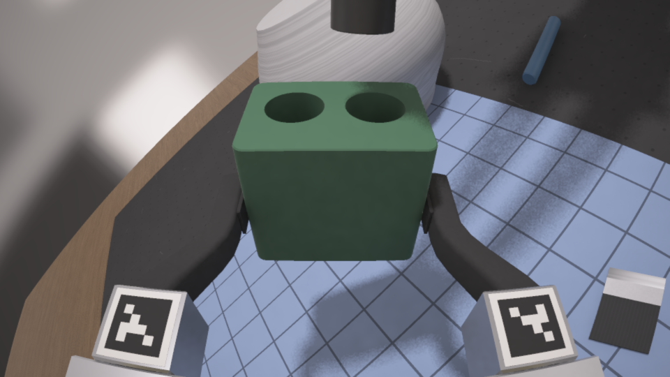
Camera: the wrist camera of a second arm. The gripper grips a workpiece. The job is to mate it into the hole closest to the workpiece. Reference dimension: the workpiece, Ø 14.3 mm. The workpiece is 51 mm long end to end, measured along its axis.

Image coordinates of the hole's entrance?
[375, 106]
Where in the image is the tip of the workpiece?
[362, 29]
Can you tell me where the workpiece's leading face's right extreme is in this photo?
[394, 32]
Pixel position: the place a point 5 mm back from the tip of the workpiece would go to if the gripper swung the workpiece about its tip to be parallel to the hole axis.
[362, 8]
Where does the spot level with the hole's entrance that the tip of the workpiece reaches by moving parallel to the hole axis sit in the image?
[359, 101]
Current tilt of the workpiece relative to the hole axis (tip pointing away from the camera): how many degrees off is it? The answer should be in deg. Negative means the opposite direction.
-9.4
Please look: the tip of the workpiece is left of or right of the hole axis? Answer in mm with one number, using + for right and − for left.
-4
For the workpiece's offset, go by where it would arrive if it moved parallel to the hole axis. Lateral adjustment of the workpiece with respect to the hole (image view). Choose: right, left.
Right
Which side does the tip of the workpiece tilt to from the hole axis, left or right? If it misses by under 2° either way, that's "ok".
ok
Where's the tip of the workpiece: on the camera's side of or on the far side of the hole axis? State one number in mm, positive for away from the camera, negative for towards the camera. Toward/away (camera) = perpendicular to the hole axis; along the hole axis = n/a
2
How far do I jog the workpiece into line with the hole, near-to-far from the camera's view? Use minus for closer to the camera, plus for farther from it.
-2 mm
